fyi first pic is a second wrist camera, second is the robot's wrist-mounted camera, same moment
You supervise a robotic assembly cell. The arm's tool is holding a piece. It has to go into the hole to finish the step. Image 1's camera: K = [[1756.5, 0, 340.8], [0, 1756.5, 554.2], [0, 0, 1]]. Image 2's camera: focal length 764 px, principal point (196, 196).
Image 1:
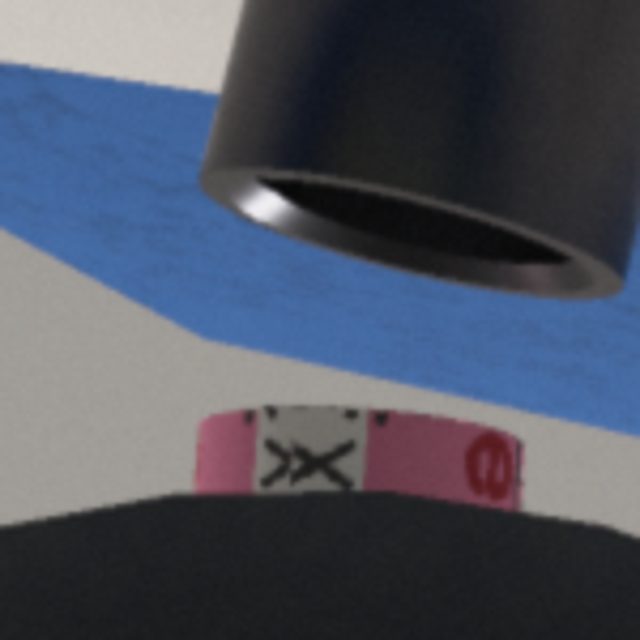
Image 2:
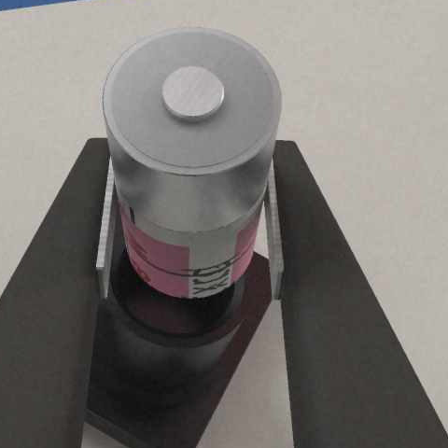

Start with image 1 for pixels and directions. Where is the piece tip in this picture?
(362, 433)
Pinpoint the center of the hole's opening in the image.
(409, 238)
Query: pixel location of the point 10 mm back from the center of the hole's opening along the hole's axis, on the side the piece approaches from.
(379, 361)
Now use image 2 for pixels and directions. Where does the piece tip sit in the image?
(190, 237)
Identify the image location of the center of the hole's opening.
(177, 273)
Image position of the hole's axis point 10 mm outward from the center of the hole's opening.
(185, 252)
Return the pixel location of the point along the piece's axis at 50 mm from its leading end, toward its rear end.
(192, 96)
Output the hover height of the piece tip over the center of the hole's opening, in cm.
1.6 cm
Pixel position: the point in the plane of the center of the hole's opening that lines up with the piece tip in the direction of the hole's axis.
(177, 272)
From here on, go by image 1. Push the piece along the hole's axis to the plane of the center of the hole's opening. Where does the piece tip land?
(411, 239)
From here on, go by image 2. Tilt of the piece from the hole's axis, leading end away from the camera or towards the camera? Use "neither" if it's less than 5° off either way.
away
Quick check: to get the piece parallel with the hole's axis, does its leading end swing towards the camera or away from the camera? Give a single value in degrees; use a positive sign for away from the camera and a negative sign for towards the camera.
-8
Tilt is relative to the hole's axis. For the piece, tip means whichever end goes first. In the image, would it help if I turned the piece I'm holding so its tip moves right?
No
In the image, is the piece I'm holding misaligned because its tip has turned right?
Yes
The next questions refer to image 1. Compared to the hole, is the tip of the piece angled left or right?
Left.
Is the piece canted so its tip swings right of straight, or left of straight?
Left
